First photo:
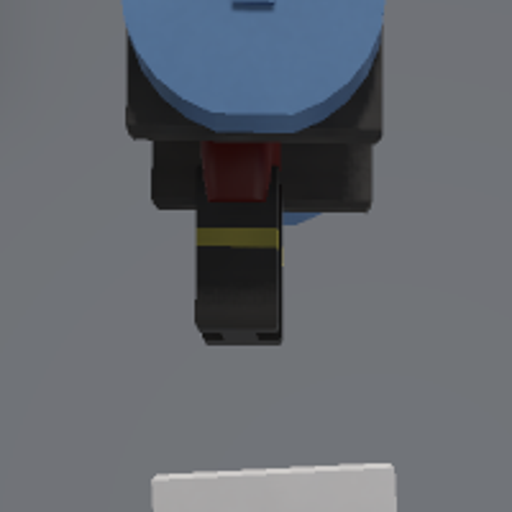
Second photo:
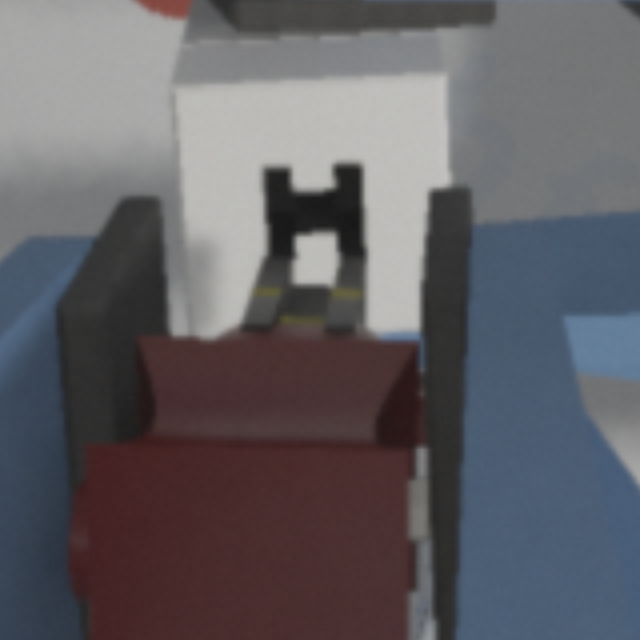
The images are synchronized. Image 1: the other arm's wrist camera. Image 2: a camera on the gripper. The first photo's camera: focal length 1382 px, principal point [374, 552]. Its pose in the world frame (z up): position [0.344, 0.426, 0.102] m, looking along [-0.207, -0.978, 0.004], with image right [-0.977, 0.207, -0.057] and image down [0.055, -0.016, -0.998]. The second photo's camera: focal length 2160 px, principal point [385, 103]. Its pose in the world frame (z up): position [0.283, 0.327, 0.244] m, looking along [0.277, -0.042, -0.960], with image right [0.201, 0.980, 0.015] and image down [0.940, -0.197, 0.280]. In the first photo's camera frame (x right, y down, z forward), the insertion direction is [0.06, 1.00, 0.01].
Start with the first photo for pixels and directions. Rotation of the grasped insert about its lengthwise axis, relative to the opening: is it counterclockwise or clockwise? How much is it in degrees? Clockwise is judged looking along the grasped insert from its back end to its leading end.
clockwise, 3°
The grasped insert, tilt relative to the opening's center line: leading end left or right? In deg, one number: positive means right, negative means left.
-4
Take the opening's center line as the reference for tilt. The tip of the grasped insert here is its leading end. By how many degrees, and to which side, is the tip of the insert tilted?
4° to the left
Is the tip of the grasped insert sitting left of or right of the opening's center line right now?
left
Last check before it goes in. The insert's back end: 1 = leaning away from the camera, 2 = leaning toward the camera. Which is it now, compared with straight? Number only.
1
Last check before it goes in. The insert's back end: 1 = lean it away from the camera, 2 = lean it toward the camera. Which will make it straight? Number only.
2
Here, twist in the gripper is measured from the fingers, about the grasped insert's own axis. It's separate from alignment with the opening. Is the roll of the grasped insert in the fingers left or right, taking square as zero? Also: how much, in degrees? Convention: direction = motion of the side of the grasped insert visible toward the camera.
left, 3°
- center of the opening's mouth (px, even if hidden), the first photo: [275, 474]
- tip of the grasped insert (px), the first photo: [239, 337]
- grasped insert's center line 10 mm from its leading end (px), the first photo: [240, 215]
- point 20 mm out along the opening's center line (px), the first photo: [261, 227]
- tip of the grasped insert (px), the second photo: [315, 306]
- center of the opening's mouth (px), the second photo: [314, 212]
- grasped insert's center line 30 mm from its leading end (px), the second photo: [269, 502]
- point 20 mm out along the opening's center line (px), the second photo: [312, 325]
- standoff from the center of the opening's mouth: 11.2 mm
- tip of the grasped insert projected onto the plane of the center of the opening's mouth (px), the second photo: [316, 244]
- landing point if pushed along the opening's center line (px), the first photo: [247, 476]
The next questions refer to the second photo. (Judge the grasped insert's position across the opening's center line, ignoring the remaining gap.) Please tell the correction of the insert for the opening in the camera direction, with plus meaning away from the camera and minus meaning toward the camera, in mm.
-2.2 mm
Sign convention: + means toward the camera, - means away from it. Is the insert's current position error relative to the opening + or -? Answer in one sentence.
The error is -.
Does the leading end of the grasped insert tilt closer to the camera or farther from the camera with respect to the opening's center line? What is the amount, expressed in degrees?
farther, 3°
